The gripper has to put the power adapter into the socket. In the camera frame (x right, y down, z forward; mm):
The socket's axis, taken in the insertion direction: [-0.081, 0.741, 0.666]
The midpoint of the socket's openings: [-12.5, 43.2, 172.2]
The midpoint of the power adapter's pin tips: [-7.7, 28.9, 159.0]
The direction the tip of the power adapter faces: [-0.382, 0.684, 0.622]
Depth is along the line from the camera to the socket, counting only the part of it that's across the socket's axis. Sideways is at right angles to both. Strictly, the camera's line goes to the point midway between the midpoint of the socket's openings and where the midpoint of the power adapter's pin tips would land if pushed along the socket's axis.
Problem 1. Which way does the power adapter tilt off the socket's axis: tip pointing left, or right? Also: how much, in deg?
left, 18°

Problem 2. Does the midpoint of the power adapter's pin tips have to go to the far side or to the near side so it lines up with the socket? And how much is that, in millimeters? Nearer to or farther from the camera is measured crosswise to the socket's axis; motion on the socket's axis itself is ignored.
far side, 0.2 mm

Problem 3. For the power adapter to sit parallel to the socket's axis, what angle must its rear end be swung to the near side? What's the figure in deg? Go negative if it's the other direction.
0

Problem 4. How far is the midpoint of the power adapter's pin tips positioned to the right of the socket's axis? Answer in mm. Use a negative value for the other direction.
3.2
